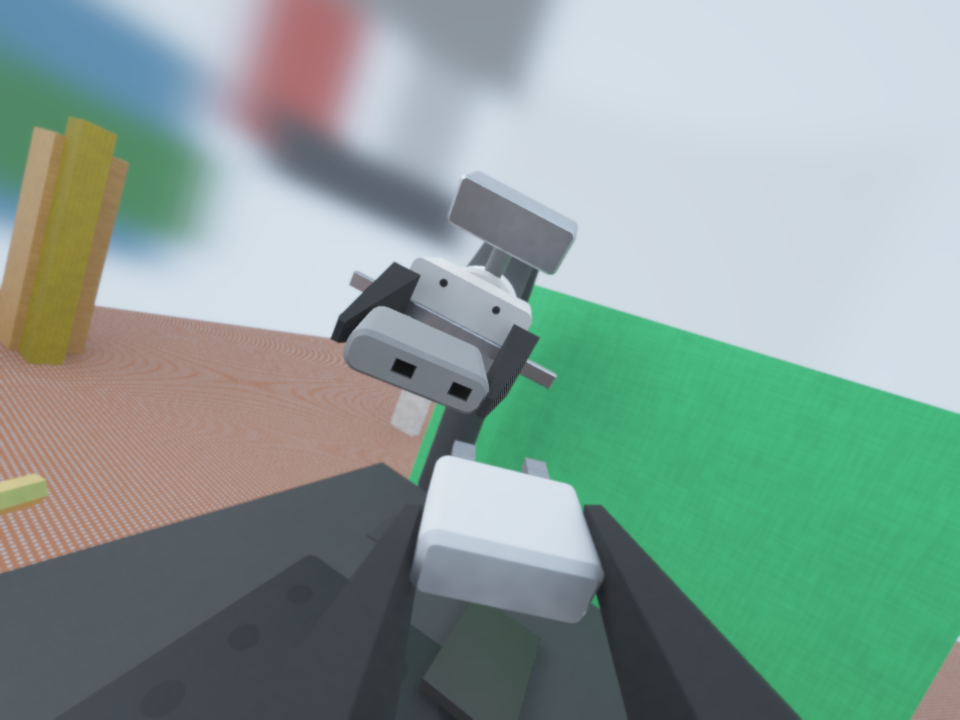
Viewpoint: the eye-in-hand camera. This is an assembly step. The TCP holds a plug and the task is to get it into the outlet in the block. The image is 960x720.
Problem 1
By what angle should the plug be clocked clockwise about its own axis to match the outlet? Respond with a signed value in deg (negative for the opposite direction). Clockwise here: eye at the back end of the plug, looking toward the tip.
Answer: 11
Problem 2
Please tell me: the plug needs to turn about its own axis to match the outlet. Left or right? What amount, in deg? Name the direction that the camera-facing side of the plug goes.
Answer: Right, 11°
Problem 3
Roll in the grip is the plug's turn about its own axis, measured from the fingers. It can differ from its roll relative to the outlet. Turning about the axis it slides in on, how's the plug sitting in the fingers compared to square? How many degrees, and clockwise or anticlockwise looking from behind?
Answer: 16 degrees clockwise
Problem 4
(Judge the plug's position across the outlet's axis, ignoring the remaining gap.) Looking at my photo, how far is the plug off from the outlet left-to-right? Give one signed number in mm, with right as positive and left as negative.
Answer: +20 mm
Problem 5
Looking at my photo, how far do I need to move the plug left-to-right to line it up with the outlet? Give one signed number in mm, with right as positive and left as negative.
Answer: -20 mm
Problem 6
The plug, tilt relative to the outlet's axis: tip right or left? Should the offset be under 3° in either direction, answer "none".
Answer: Right
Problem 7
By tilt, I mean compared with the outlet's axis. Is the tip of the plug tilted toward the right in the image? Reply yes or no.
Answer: yes
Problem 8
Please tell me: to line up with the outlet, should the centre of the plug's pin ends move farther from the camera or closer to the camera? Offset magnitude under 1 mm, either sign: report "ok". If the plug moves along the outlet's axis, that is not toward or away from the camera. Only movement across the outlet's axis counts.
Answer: Closer
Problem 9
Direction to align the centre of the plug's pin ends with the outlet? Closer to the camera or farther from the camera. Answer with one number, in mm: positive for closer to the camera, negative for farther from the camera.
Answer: 14
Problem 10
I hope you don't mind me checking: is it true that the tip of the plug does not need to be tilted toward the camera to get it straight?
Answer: No
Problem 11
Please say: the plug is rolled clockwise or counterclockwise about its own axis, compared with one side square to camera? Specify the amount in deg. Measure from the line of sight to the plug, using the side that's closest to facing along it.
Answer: Clockwise, 19°
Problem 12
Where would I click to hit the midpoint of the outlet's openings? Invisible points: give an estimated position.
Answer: (432, 380)
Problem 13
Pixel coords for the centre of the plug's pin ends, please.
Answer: (498, 455)
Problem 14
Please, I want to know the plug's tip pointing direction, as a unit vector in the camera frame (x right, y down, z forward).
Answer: [0.01, -0.32, 0.95]
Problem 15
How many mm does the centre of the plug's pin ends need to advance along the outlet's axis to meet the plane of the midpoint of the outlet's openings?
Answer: 29 mm
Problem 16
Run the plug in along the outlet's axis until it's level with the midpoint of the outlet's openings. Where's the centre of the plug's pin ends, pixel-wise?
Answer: (489, 409)
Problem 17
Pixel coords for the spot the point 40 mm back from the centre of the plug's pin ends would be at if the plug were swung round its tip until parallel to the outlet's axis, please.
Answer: (524, 576)
